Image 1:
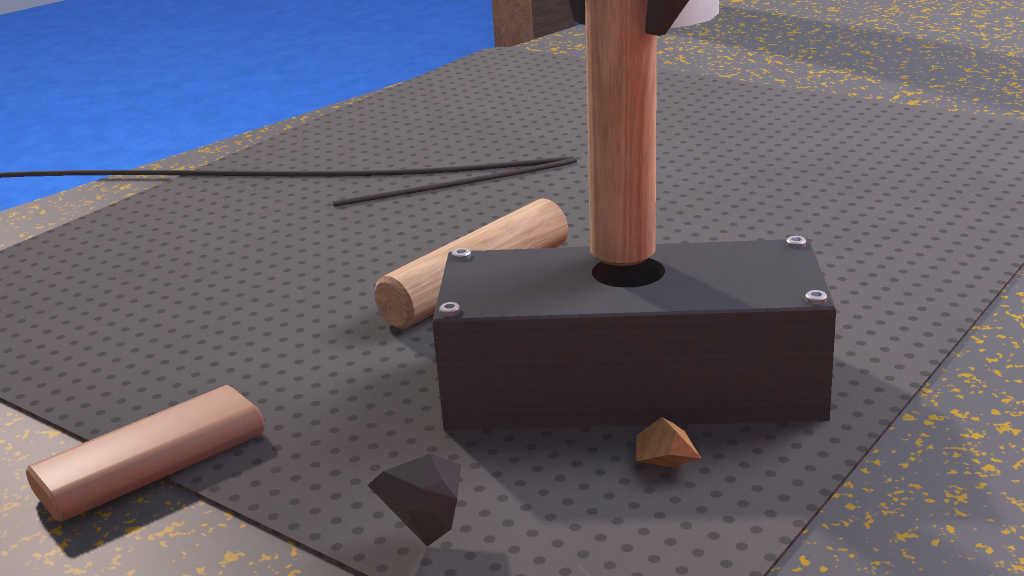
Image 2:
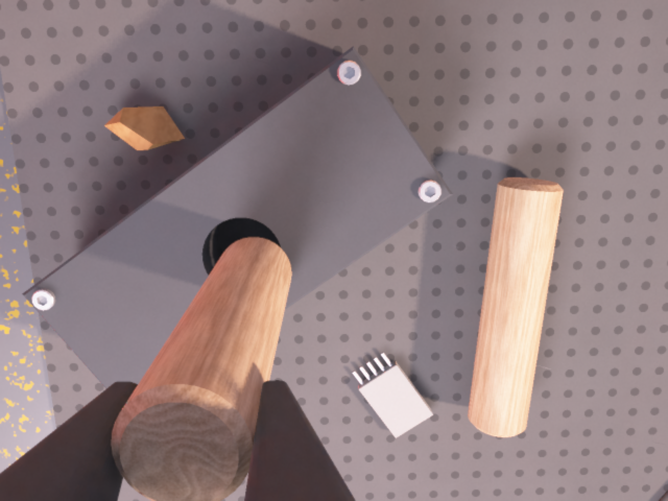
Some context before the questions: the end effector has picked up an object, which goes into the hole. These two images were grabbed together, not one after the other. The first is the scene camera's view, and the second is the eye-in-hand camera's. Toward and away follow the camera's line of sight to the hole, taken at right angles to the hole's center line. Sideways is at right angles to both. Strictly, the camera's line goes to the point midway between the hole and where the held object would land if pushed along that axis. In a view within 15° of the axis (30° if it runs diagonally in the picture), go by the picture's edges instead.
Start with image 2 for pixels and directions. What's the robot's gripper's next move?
Move the object 5.7 mm left and 1.2 mm closer to the camera. Then push it straight in.
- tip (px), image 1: (622, 254)
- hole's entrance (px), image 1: (628, 271)
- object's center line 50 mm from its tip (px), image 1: (621, 118)
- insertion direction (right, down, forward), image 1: [0.06, 0.89, 0.45]
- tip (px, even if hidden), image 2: (255, 270)
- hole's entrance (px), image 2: (242, 256)
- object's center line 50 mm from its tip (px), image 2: (229, 334)
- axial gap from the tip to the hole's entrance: 3.9 mm
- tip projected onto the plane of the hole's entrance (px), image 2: (257, 267)
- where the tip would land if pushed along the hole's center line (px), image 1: (623, 264)
